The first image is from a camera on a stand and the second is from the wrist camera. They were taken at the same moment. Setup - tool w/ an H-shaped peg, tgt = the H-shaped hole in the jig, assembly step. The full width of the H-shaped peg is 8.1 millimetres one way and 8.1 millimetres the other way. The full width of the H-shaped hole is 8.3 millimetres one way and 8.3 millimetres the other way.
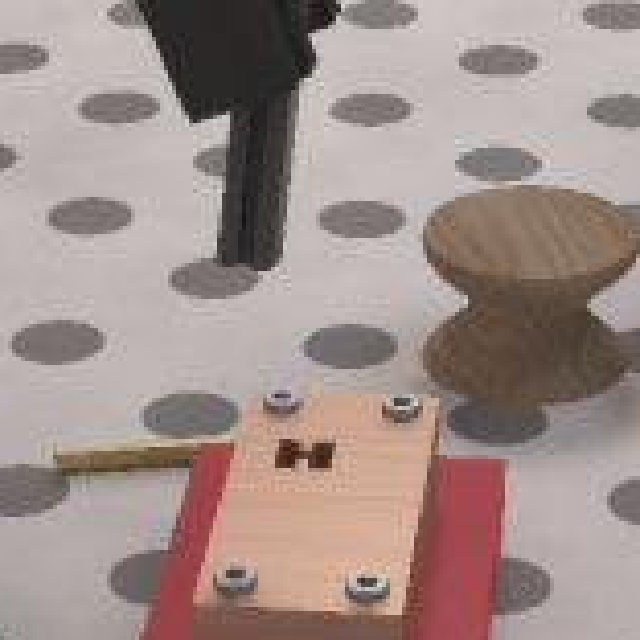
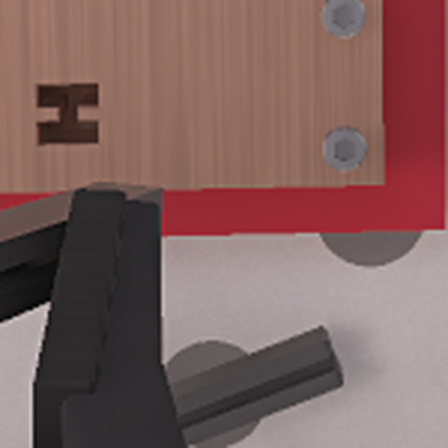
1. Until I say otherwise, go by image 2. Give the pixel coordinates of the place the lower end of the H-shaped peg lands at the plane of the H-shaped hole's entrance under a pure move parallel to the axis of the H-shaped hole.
[151, 160]
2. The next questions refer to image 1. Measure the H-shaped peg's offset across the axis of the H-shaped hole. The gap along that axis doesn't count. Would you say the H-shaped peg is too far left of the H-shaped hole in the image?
Yes
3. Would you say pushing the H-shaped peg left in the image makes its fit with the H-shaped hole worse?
Yes
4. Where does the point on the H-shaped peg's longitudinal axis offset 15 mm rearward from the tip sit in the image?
[260, 156]
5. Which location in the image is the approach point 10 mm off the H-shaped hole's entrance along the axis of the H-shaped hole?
[304, 395]
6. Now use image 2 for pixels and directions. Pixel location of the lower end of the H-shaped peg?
[131, 217]
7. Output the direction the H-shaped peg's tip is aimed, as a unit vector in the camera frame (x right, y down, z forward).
[0.21, -0.02, 0.98]
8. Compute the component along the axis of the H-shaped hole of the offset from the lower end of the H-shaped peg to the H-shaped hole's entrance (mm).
36
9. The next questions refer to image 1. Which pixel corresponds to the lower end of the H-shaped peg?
[248, 264]
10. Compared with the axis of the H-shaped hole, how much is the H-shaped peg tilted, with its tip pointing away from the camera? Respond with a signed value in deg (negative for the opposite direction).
-16
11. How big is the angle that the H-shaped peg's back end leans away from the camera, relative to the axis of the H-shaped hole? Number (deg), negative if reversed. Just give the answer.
16
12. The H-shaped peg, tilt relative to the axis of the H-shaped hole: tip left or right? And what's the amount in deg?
7 degrees left
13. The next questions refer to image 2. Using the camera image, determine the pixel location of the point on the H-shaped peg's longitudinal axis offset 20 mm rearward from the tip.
[63, 241]
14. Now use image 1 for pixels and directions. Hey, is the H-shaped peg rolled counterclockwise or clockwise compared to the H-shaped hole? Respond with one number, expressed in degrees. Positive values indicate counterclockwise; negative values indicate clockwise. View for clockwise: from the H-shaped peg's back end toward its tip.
-4
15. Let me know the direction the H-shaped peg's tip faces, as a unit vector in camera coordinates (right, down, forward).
[-0.10, 0.91, 0.40]
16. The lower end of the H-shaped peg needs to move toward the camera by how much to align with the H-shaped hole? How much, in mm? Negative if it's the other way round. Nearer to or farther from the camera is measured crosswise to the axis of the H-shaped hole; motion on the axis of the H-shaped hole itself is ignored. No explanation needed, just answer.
-10
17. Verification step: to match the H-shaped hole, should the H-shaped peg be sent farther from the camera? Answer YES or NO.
YES
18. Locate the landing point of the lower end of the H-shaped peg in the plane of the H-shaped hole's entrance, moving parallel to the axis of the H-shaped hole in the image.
[251, 489]
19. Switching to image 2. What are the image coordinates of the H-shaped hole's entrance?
[67, 114]
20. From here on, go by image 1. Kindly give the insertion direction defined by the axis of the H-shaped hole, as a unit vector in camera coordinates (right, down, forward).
[0.03, 0.77, 0.64]
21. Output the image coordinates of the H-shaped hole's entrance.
[305, 454]
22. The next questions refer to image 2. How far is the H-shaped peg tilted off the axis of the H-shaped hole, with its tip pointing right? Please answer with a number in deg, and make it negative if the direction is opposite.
17
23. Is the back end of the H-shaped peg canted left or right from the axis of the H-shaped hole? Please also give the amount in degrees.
17 degrees left
